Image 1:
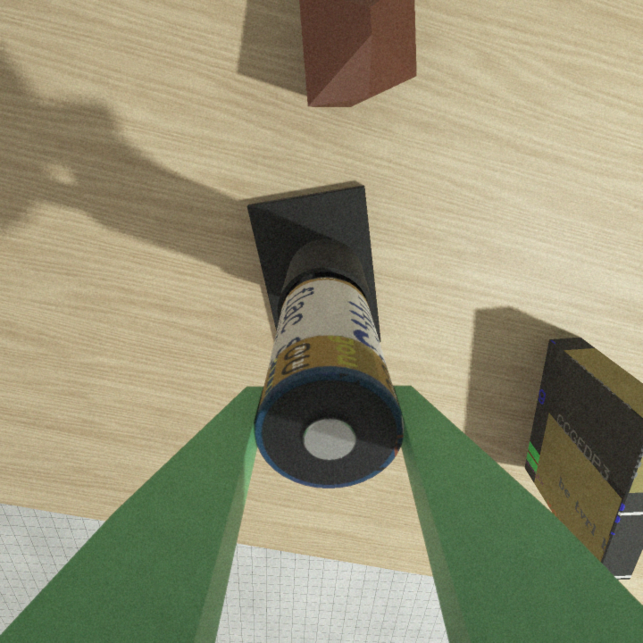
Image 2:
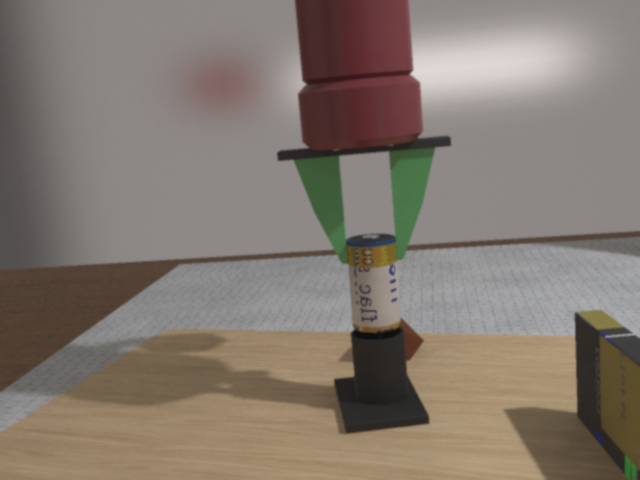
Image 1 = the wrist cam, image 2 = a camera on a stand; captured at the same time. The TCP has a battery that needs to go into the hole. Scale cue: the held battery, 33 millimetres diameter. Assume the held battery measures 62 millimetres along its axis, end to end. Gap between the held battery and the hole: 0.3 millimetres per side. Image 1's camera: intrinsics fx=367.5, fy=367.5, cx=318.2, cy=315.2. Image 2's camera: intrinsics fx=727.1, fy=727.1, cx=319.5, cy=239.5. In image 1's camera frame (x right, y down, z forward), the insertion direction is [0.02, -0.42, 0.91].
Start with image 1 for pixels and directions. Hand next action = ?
It's lined up and straight, so slide it straight in.
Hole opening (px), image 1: (325, 313)
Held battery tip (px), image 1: (325, 318)
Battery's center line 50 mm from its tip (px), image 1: (328, 404)
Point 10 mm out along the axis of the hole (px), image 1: (325, 325)
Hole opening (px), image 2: (377, 332)
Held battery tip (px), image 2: (376, 324)
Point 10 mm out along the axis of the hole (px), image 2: (376, 318)
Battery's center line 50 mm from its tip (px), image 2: (371, 253)
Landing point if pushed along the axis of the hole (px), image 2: (377, 331)
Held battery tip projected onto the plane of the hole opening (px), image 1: (325, 313)
